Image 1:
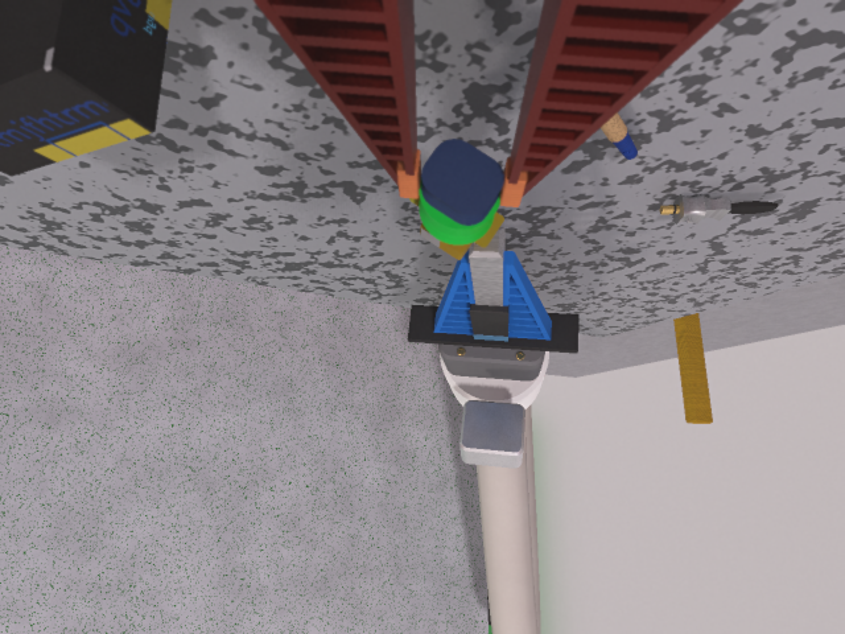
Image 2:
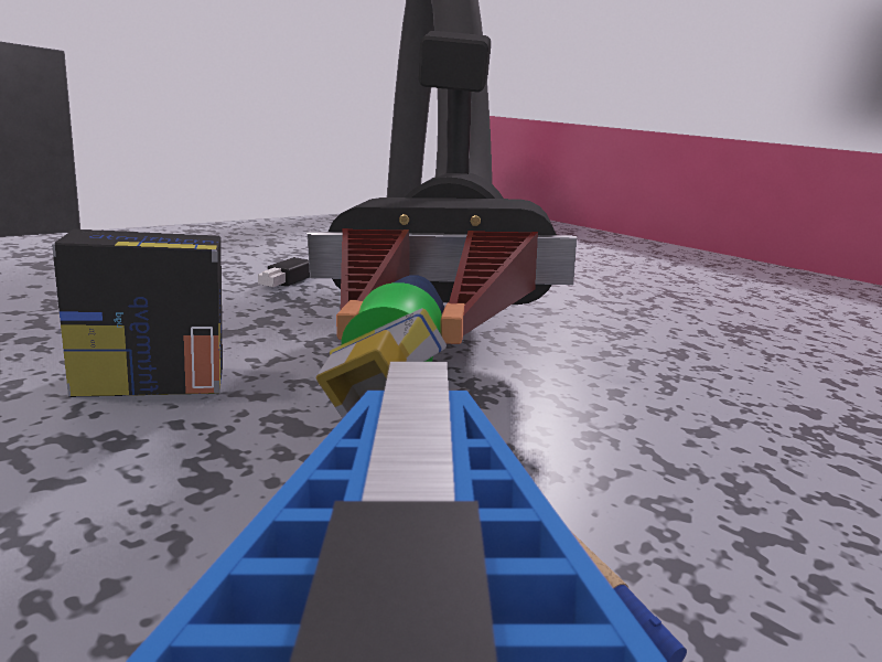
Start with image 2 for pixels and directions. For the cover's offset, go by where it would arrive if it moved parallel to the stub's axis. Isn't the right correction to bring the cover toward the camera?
Yes

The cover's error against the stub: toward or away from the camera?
Away

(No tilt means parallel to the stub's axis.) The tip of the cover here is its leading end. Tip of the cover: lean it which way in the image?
Right

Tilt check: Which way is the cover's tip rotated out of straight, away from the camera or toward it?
The tip is rotated 9.6° away from the camera.

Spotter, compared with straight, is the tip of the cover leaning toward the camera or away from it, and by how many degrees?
Away from the camera, 9.6°

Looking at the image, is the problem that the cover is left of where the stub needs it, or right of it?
It's left of it.

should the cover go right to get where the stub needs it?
yes
